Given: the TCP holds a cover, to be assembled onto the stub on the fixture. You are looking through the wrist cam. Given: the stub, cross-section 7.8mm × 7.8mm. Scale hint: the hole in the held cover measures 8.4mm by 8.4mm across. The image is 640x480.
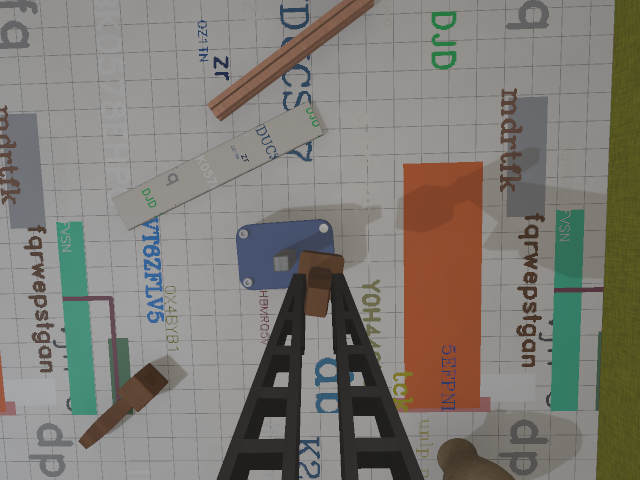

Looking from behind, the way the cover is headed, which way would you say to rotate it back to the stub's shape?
Counterclockwise.

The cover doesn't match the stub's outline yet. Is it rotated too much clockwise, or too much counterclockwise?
It's rotated too much clockwise.

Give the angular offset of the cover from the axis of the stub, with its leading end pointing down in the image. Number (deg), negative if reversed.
2.6

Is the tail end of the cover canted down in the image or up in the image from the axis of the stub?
up

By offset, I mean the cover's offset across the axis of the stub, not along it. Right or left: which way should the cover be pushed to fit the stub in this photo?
It should be pushed to the left.

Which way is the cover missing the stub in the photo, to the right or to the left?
It's missing it to the right.

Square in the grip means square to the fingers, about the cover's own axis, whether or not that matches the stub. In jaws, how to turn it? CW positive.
-8.0°

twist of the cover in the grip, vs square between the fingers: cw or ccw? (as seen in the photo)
cw

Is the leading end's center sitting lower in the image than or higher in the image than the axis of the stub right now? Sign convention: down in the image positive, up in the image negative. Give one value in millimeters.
3.6

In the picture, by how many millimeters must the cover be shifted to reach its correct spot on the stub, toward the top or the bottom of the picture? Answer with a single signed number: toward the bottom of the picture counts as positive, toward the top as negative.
-3.6 mm
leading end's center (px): (320, 272)
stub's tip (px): (281, 263)
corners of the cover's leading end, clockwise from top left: (302, 249), (342, 254), (337, 294), (297, 289)
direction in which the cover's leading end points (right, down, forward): [0.02, -0.03, 1.00]
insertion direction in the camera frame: [0.02, -0.07, 1.00]

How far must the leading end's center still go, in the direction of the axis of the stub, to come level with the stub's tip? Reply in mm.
Can't tell exactly when looking along the axis: about 0 to 17 mm. A look from the side would help.
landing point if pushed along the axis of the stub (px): (320, 271)
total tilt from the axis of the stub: 2.6°
